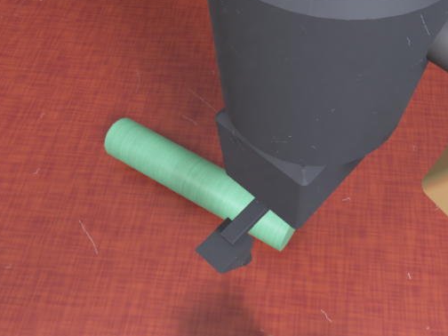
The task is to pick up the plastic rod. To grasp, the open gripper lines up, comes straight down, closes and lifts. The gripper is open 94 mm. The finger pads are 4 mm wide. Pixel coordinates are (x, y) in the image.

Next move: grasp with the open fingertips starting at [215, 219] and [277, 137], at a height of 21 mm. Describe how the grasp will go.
It's held firmly, and lifts cleanly.
